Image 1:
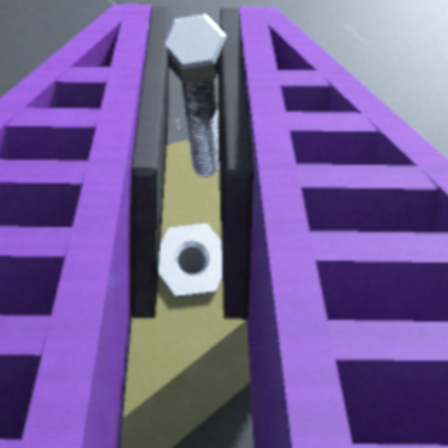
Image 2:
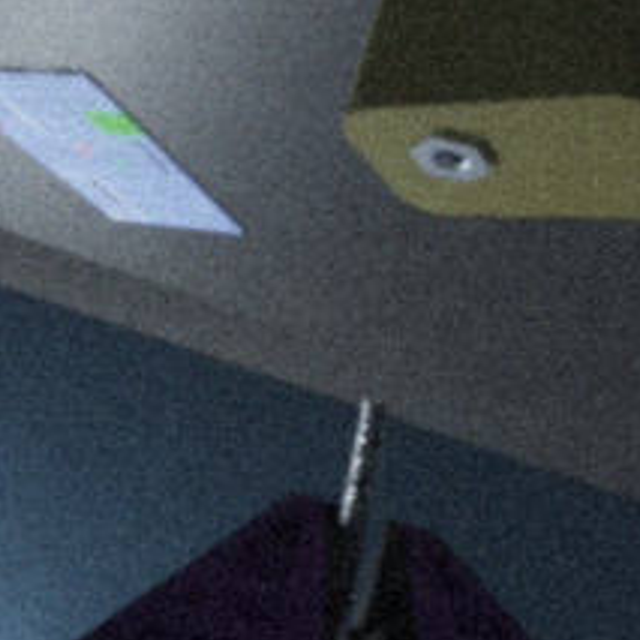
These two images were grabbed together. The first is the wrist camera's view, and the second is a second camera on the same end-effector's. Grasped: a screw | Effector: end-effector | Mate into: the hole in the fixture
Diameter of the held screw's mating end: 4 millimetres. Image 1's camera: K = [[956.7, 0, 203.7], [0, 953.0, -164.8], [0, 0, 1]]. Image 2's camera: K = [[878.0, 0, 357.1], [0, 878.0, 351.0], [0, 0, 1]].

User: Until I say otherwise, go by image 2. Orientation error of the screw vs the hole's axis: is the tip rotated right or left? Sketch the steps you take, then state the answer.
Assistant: Tip at [377, 404]
20 mm back along its center line: [349, 548]
If it were straight, that would be at [338, 547]
The difference has a component of 11.4 px right
At about 7.67 px/mm, that's 11.4 / 7.67 = 1.5 mm
Its back end leans asin(1.5 / 20) = 4° that way, so its tip points left
Final answer: left

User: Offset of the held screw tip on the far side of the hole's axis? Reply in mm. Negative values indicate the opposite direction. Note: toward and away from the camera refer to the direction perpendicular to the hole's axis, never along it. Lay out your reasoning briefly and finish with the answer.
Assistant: Image 2: tip at [377, 404], hole at [449, 160]
Image 1: tip at [206, 163], hole at [191, 258]
Let g be the gap along the axis, d the offset away from image 2's camera, and s the offset to the right in image 2
s ≈ -0.9 mm
In image 2 it looks 33.9 mm out along the axis: 0.89 g + 0.46 d = 33.9
In image 1 it looks 11.8 mm out along the axis: 0.43 g + 0.9 d - 0.11 s = 11.8
Solving: g = 41.7 mm, d = -6.9 mm
Final answer: -6.9

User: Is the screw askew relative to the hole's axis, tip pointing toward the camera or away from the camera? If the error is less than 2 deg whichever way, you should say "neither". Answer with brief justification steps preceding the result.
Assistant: If it were straight, the screw would be seen about 79° from end-on
It's seen about 71° from end-on
Its back end leans 79 - 71 = 8° toward the camera, so its tip points away from the camera
Final answer: away

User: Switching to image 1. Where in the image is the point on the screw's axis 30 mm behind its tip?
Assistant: [195, 54]

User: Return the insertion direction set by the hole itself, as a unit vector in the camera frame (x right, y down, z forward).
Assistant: [-0.02, 0.76, 0.65]

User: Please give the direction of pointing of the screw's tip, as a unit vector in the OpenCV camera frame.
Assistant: [0.04, 0.67, 0.74]

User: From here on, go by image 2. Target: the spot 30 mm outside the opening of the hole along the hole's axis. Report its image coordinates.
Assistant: [401, 338]

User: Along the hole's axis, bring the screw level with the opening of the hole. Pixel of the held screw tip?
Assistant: [450, 137]

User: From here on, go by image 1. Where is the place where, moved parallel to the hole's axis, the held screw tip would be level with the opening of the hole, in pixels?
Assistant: [201, 301]

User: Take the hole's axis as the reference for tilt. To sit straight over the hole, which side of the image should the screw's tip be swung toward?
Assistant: Left

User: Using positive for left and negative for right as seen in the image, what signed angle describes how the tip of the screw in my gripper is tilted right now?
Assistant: -3°

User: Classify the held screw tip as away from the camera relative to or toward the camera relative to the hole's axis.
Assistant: toward

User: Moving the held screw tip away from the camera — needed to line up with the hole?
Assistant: yes
